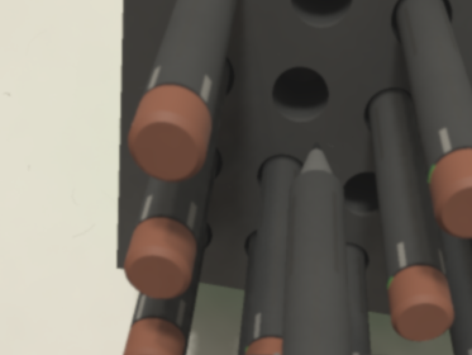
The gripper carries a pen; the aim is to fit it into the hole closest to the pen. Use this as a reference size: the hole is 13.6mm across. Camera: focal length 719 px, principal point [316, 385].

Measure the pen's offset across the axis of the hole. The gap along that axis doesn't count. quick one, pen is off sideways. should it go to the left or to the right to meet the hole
to the left
